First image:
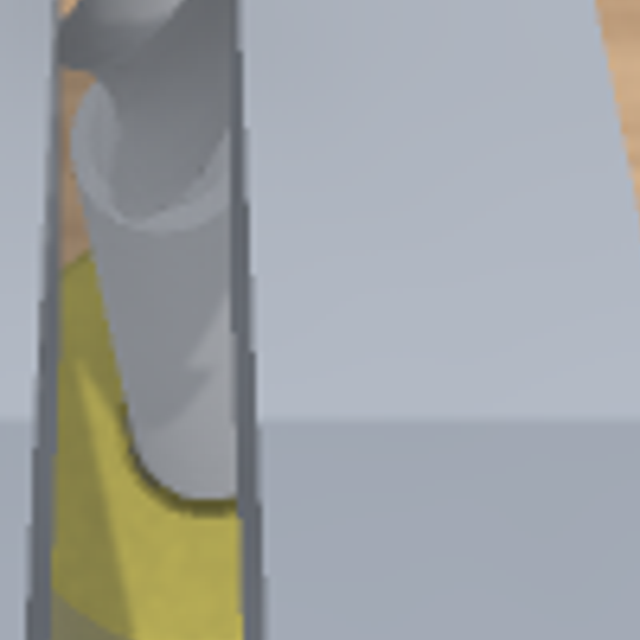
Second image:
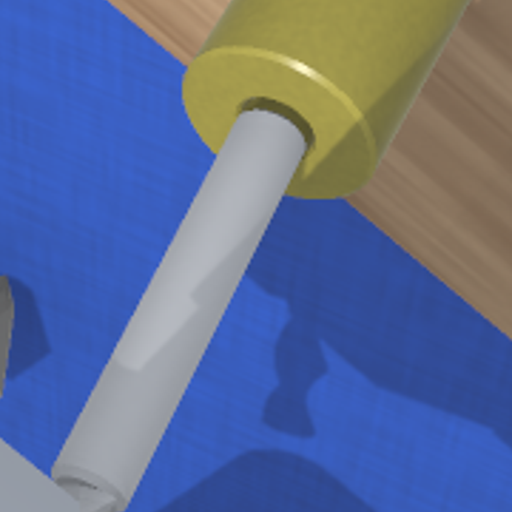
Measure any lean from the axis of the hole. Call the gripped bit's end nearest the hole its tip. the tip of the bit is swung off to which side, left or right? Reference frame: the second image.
left
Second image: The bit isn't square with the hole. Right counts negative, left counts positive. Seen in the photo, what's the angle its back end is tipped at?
-3°
